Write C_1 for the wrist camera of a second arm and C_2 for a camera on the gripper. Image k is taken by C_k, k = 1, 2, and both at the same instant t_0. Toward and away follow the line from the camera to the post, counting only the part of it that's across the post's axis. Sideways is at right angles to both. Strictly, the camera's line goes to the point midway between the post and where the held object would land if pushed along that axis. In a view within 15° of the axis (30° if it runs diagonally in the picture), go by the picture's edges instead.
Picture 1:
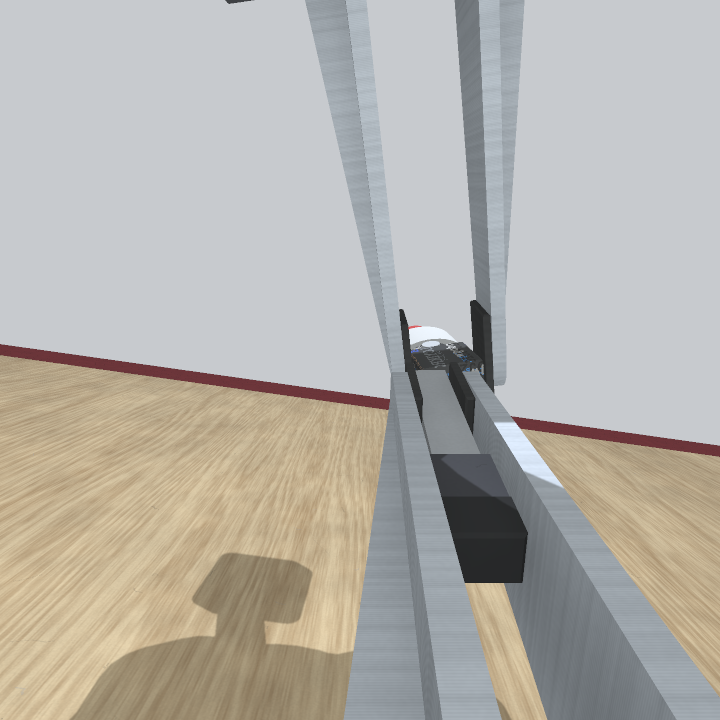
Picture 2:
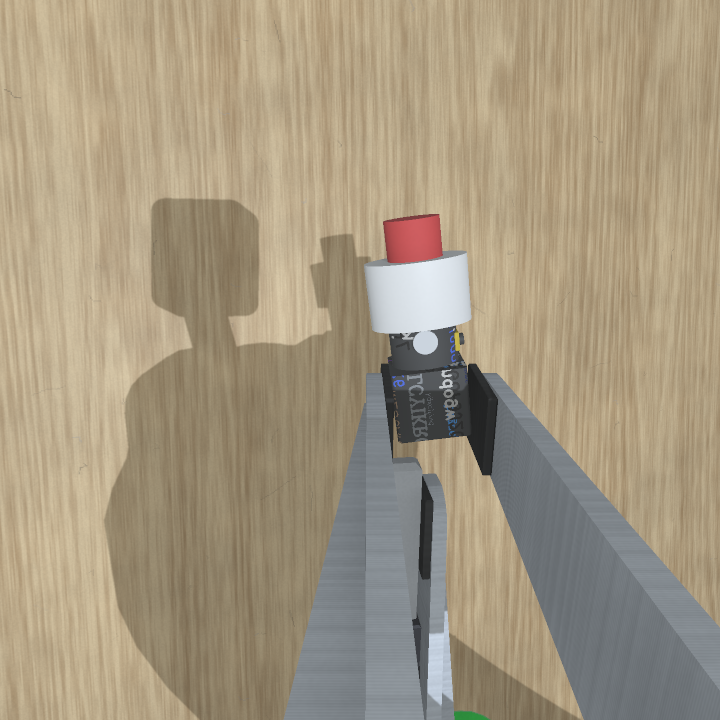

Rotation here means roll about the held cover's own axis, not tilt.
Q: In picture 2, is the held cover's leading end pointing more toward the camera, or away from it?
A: away
